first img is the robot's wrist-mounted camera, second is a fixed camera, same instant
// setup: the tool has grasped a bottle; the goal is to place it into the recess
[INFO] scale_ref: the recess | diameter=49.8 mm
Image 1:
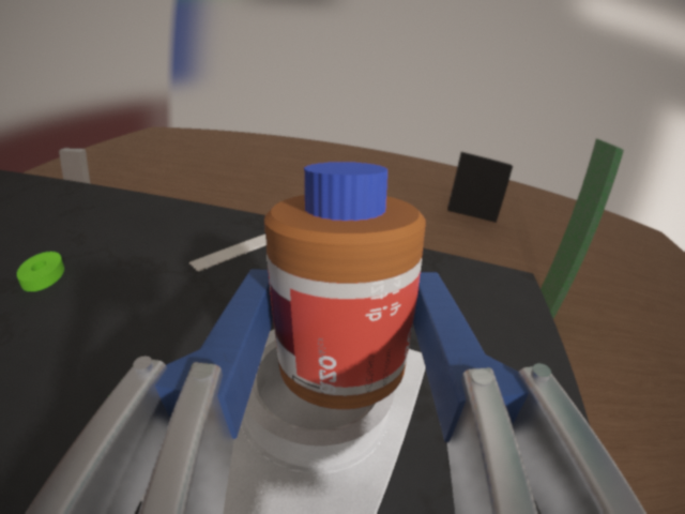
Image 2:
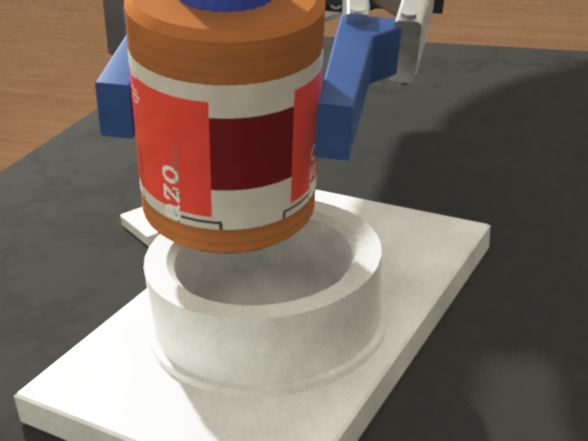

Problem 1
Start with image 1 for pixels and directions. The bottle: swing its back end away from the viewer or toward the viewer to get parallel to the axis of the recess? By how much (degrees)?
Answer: toward, 6 degrees

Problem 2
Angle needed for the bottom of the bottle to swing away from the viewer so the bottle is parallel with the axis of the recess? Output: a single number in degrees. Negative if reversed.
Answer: 6

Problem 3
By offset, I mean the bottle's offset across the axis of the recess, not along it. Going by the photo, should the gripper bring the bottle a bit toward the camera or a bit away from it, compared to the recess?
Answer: A bit away from the camera, 3.2 mm.

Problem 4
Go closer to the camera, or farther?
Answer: Farther.

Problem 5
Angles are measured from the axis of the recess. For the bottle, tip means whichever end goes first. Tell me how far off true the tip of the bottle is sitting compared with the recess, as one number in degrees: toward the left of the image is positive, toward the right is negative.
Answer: -6°

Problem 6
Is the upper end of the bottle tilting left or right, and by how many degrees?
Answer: Left, 6 degrees
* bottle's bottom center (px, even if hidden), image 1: [342, 365]
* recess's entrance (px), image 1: [316, 375]
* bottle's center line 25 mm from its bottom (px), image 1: [343, 311]
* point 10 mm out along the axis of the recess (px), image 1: [318, 359]
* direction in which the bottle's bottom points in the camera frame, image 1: [-0.01, 0.91, 0.41]
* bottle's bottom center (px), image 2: [229, 205]
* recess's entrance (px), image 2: [262, 250]
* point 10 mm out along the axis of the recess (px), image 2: [260, 219]
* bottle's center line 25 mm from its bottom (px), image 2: [227, 126]
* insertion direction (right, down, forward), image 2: [0.05, 0.88, 0.48]
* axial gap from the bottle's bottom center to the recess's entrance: 12.0 mm
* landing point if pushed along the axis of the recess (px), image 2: [232, 243]
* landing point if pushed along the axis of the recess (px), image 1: [338, 384]
